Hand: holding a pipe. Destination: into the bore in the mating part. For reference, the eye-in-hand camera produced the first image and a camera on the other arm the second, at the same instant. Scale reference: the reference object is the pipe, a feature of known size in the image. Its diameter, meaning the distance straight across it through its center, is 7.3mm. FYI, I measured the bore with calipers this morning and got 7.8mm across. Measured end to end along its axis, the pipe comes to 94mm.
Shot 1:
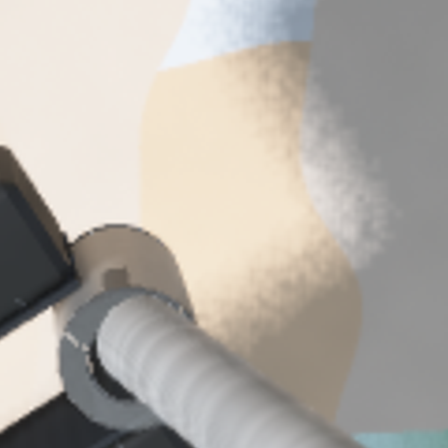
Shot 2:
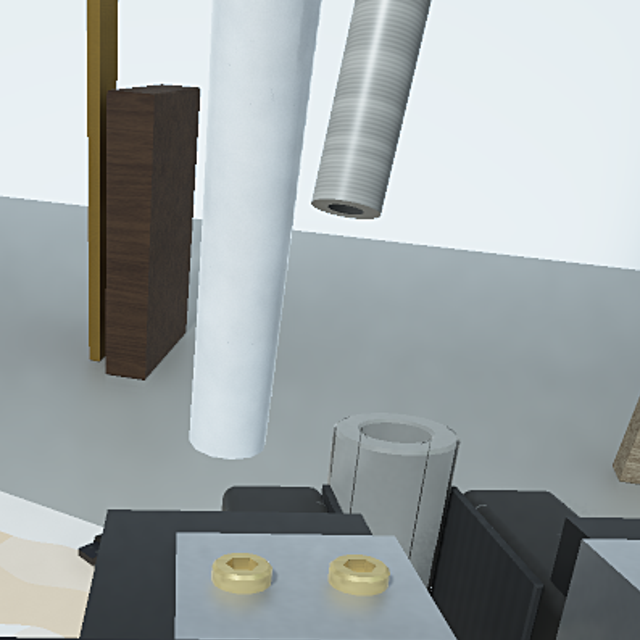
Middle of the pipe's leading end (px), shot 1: (139, 340)
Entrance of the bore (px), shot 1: (132, 361)
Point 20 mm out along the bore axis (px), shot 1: (146, 432)
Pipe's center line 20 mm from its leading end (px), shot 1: (239, 419)
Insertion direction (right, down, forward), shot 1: [-0.11, -0.45, 0.89]
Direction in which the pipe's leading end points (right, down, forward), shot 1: [-0.40, -0.43, 0.81]
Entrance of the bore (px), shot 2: (396, 430)
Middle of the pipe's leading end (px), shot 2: (345, 209)
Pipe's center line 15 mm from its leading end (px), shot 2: (382, 48)
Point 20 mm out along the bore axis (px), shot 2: (426, 237)
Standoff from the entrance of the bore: 22.1 mm
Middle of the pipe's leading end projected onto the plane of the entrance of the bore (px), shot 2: (322, 417)
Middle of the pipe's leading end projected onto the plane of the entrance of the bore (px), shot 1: (124, 270)
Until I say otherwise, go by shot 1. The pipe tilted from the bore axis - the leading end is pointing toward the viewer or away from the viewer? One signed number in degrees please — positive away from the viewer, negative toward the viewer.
-4
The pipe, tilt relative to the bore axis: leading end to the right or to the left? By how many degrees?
Left, 17 degrees
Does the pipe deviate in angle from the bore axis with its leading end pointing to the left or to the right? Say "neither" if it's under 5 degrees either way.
Left
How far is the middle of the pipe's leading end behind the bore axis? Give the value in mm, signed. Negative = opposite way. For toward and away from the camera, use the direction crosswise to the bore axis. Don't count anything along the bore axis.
-8.5
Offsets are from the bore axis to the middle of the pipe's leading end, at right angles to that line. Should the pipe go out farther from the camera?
Yes
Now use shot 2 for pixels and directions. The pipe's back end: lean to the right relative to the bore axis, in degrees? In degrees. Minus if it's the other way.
6
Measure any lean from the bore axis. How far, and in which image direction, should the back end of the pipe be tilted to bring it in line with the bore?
6° to the left
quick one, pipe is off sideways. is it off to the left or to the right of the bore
to the left
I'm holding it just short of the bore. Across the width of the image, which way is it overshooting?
To the left.
